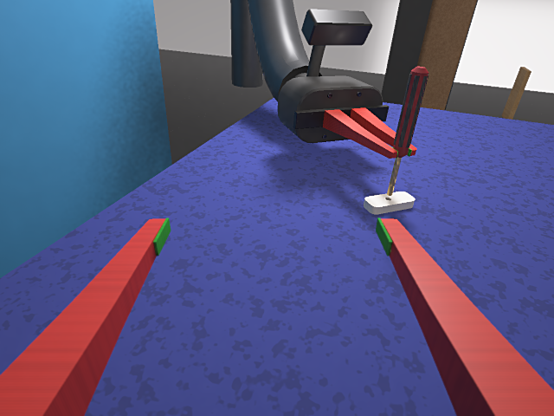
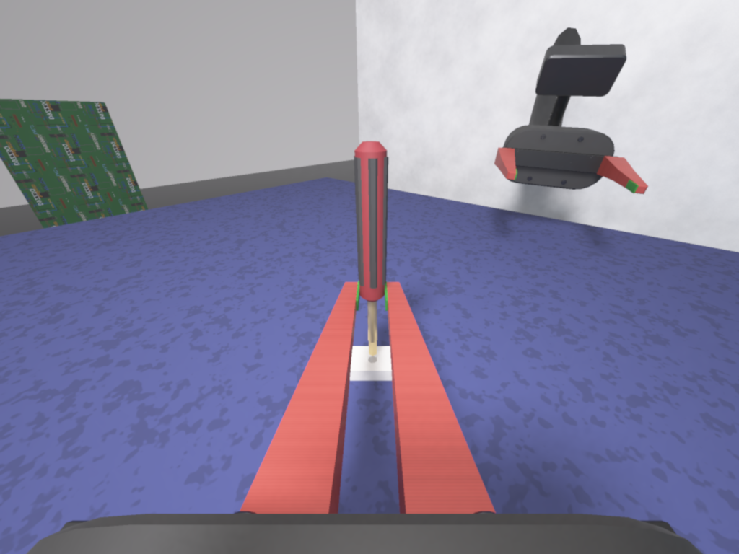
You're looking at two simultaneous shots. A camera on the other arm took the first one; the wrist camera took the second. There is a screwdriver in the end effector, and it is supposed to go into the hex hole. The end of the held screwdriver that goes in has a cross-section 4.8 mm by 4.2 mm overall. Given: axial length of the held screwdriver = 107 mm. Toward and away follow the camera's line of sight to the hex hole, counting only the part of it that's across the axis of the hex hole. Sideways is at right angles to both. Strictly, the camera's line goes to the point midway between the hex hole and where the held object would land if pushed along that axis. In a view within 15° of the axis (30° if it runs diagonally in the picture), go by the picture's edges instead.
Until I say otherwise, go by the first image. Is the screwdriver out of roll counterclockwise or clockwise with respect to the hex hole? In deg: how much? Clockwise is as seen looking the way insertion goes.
Unclear from this view: probably between 15° clockwise and 16° counterclockwise. A closer look or another angle would help.
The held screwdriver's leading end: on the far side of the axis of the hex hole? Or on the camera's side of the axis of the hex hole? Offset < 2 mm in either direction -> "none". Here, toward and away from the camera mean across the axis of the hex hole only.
none
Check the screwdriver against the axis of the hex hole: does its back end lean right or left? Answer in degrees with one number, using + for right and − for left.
0
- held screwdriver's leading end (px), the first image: (389, 194)
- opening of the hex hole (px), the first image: (388, 198)
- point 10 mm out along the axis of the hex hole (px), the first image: (390, 188)
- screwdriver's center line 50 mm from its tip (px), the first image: (402, 141)
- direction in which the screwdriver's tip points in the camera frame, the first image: [-0.05, 0.85, 0.52]
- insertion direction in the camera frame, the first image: [-0.05, 0.85, 0.52]
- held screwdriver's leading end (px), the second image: (372, 353)
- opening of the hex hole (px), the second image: (372, 358)
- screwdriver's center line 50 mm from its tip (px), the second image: (372, 275)
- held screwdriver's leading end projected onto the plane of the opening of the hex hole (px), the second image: (372, 358)
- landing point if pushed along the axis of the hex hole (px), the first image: (388, 198)
